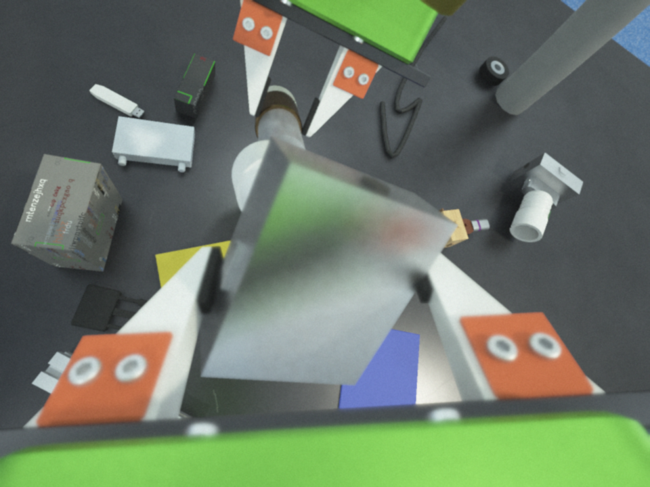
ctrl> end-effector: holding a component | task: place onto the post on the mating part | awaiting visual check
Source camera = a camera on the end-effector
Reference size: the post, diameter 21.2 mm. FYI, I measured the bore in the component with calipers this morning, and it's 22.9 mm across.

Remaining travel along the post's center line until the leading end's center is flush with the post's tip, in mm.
9.2 mm

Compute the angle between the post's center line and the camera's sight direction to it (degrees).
24 degrees

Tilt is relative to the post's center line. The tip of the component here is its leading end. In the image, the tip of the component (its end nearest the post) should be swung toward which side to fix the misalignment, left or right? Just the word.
right

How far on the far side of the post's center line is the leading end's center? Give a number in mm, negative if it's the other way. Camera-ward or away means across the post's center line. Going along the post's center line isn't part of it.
2.9

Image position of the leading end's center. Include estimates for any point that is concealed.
(267, 174)

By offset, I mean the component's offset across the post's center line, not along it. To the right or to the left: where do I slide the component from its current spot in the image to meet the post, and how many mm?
To the right, 7.2 mm

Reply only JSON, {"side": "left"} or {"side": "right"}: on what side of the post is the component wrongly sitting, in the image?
{"side": "left"}

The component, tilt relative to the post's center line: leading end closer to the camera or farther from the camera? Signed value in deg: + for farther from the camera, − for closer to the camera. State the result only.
6

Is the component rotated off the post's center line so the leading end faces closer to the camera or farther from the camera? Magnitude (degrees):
Farther, 6 degrees

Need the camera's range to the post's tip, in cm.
15.7 cm

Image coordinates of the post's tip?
(282, 158)

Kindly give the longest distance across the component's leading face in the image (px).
69 px

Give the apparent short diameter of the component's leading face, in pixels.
66 px

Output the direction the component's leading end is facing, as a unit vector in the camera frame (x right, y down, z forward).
[-0.30, -0.48, 0.82]

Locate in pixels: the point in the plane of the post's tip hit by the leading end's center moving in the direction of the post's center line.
(266, 165)

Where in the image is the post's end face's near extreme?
(281, 134)
